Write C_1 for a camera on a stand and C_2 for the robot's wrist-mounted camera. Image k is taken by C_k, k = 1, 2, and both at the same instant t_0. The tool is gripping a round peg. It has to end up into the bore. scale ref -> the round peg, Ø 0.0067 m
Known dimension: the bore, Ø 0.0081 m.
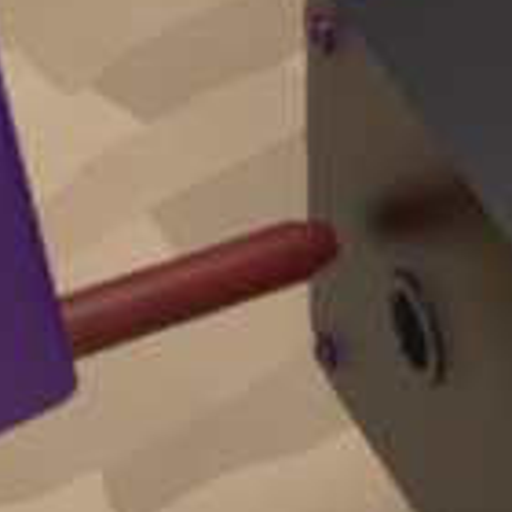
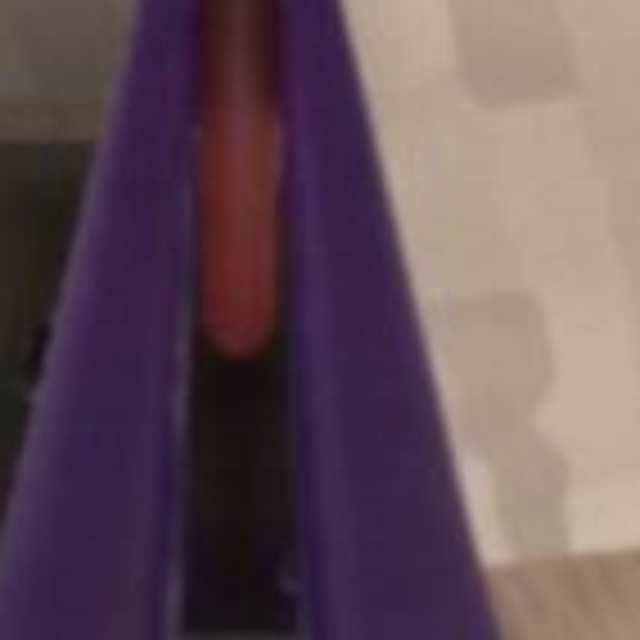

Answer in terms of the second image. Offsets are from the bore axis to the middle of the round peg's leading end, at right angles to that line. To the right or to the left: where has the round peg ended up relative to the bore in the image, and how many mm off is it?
To the right, 16 mm
